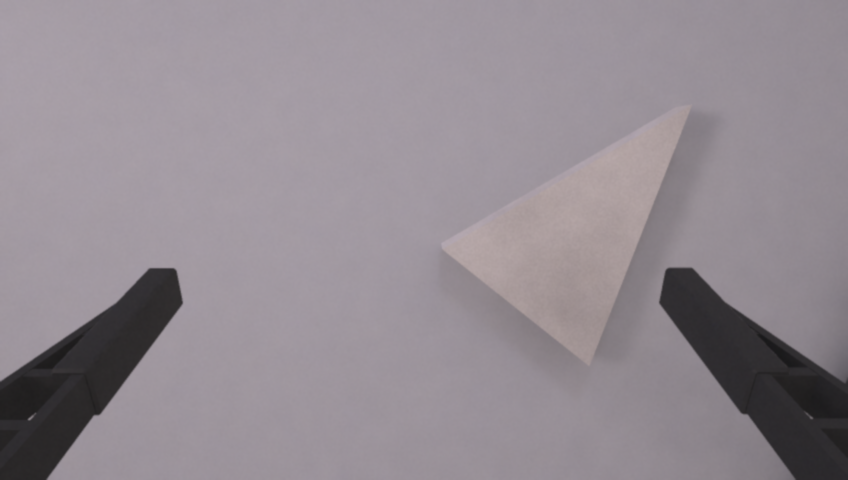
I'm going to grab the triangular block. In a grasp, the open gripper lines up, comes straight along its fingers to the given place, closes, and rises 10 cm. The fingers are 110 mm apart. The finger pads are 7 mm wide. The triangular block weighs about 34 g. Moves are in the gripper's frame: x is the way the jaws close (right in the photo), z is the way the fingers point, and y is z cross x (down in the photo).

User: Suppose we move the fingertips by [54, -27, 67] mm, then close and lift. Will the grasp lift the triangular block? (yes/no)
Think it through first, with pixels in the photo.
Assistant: Open fingertips: [416, 110] and [763, 110]
Their height above the table: 22 mm
Way in: clear.
Between the pads: nothing. They close 9 mm short of it.
Answer: no

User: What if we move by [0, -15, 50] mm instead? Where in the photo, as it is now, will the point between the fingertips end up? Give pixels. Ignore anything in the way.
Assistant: [421, 160]

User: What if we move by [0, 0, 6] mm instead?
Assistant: [421, 273]

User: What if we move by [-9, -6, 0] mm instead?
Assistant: [382, 262]

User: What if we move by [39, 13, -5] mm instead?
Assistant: [591, 344]

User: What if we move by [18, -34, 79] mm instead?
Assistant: [474, 80]

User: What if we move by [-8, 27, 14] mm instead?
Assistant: [392, 349]

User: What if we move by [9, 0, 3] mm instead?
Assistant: [458, 279]

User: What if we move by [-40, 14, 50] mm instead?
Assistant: [297, 249]
